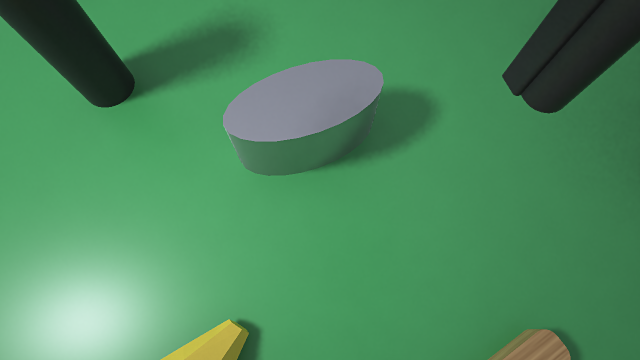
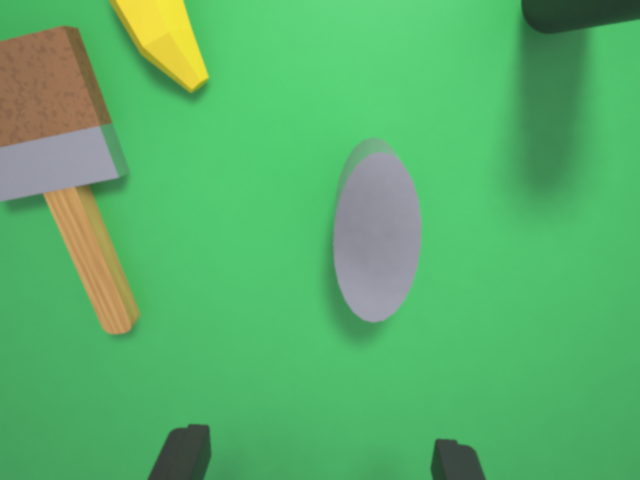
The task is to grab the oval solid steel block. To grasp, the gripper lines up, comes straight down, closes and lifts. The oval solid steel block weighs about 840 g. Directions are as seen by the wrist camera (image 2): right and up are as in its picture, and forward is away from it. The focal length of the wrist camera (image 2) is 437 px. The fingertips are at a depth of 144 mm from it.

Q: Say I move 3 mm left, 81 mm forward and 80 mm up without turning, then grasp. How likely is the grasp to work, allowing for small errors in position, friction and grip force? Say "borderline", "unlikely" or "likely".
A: unlikely

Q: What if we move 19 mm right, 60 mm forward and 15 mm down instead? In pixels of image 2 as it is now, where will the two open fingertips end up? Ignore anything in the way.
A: [284, 414] and [440, 423]

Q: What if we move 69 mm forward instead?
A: [245, 375] and [395, 384]

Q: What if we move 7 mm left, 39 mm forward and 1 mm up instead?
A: [217, 396] and [392, 406]

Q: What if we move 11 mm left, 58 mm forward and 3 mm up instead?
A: [218, 376] and [376, 385]

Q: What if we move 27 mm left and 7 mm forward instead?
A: [138, 431] and [348, 443]

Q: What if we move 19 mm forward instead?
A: [223, 416] and [418, 428]
